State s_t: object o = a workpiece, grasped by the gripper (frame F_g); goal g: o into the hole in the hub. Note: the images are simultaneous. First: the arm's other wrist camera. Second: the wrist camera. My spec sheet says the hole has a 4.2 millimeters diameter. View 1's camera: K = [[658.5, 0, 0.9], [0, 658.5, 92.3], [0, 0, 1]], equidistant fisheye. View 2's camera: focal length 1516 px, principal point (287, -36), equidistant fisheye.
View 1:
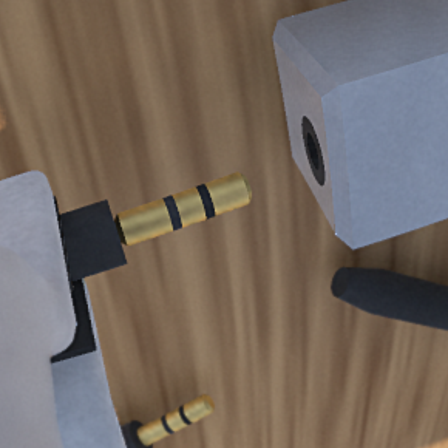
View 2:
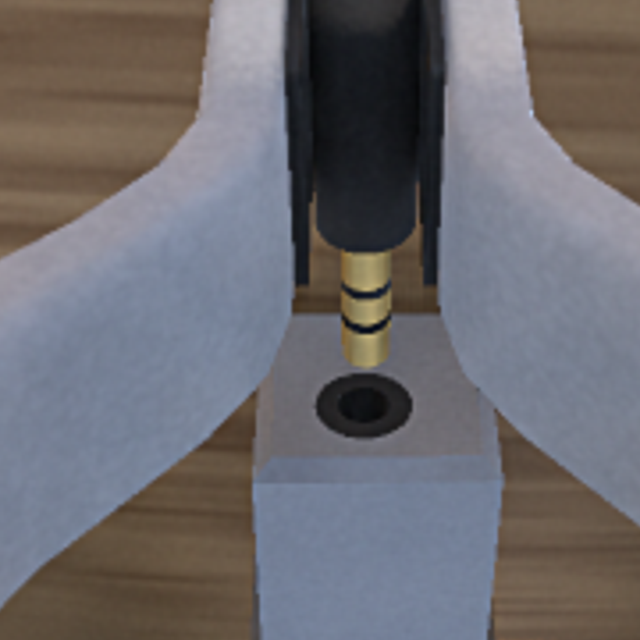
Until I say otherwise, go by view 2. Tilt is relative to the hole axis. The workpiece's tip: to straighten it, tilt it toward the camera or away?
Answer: Toward, by 7.6°.

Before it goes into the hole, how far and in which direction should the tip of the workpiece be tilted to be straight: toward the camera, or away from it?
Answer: 7.6° toward the camera

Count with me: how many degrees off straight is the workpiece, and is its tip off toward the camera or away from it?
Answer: 7.6 degrees, away from the camera.

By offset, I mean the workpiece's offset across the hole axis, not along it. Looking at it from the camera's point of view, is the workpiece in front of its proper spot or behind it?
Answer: front

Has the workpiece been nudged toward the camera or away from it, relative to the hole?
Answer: Toward it
